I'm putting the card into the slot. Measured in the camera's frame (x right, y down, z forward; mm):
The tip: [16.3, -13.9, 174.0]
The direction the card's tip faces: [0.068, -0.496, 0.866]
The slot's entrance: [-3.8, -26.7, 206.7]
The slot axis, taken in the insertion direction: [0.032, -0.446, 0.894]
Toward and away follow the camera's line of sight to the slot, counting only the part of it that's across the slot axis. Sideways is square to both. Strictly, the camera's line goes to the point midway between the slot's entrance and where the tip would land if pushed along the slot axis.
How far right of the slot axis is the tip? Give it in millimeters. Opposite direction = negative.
21
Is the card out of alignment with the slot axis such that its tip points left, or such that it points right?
right
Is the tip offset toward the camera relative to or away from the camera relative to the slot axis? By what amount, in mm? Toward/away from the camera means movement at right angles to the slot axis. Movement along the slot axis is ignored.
3 mm toward
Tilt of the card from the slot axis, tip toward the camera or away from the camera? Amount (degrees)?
3° toward
